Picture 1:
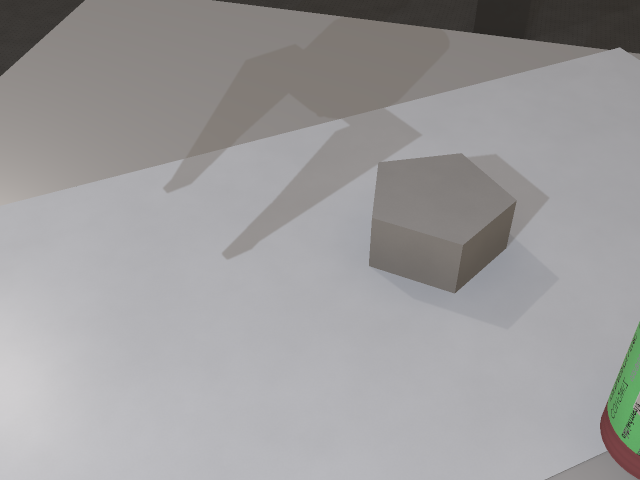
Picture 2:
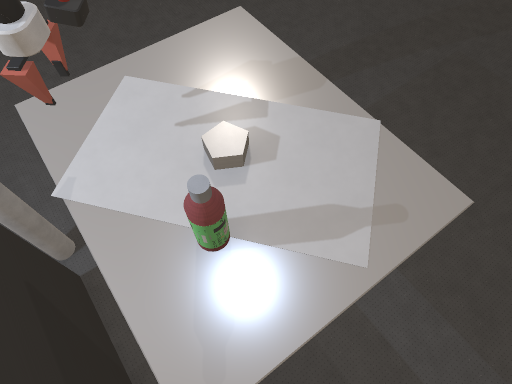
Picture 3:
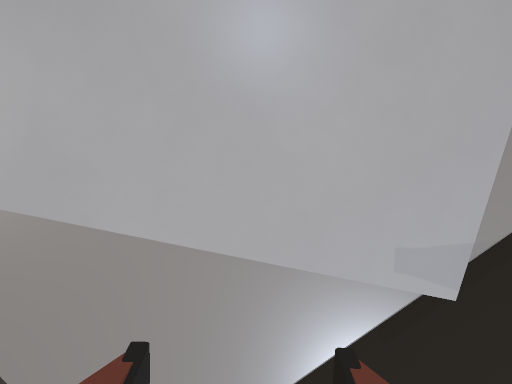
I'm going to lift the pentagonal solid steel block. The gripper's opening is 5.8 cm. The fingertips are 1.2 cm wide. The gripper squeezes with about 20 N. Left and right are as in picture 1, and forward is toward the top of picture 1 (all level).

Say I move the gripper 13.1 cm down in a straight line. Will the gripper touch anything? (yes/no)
yes
